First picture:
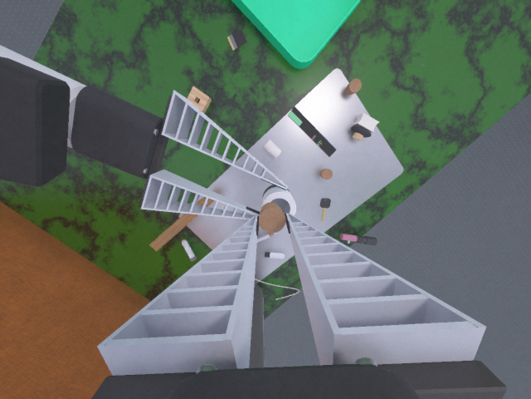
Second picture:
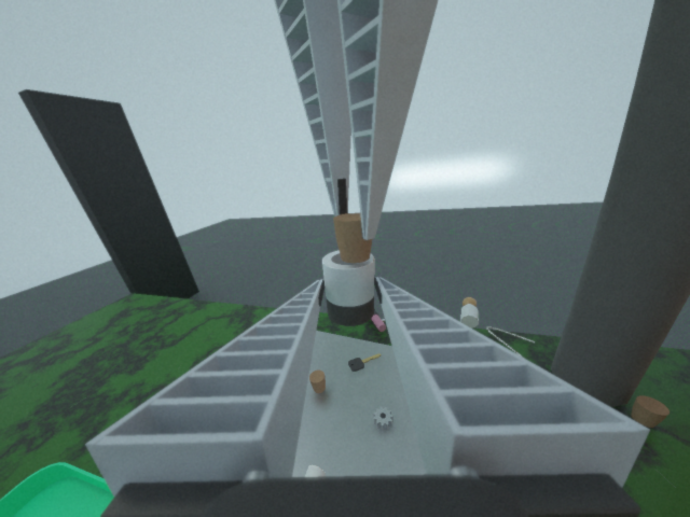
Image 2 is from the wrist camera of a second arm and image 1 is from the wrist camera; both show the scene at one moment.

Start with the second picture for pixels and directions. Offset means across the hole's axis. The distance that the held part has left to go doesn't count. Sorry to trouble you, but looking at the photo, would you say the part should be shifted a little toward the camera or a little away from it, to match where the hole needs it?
away
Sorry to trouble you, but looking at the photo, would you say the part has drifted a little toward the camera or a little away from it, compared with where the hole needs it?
toward
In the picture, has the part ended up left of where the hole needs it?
No
